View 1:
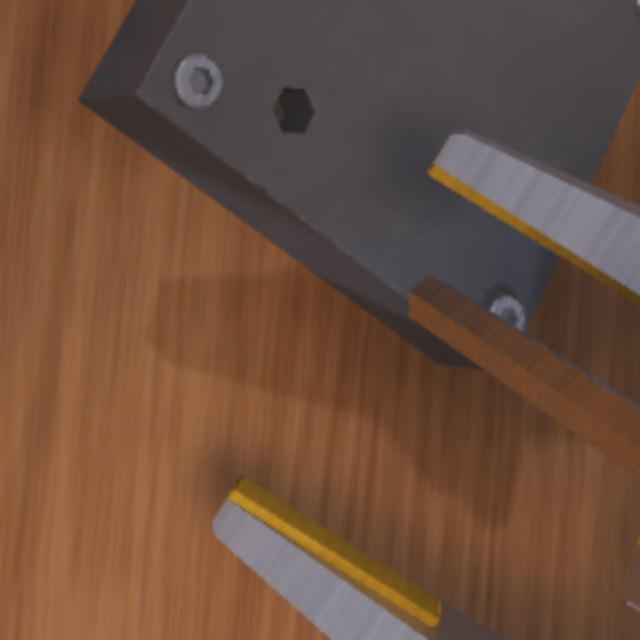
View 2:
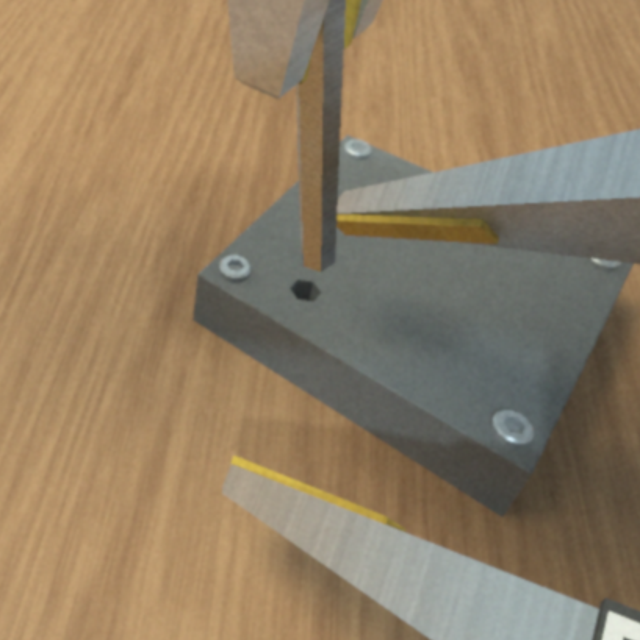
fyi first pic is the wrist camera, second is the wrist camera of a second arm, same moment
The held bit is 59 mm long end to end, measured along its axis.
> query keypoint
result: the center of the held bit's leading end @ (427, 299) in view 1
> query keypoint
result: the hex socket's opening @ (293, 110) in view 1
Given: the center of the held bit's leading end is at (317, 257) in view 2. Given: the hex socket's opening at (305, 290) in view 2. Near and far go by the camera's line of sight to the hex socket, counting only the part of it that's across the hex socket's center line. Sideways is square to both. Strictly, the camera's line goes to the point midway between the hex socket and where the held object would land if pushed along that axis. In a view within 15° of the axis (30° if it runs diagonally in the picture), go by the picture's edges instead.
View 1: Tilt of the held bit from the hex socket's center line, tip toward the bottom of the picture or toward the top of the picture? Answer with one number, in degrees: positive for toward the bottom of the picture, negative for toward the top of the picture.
-15
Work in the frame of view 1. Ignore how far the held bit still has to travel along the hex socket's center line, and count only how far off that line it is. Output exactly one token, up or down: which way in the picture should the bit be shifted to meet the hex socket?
up
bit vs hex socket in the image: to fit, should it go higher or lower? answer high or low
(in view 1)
high
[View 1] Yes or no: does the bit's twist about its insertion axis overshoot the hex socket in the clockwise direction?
Yes
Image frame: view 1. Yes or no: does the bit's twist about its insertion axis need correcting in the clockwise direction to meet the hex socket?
No
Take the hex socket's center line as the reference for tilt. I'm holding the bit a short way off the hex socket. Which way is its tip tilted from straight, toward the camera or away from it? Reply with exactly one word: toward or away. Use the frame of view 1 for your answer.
away
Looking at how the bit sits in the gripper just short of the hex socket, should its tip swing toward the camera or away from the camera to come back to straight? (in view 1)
Its tip should swing 10° toward the camera.
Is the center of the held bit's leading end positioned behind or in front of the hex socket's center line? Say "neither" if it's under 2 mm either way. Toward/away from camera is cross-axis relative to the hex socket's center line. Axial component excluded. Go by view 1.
in front
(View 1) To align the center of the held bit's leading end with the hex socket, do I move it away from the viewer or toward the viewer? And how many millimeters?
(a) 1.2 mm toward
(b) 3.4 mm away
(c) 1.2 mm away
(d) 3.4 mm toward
b
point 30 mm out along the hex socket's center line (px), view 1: (450, 99)
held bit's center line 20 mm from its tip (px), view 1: (526, 365)
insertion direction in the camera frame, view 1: [-0.58, 0.01, 0.82]
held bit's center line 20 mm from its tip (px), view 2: (318, 184)
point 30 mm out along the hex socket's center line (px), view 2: (332, 177)
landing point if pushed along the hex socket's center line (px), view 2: (289, 374)
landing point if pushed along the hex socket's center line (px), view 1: (269, 284)
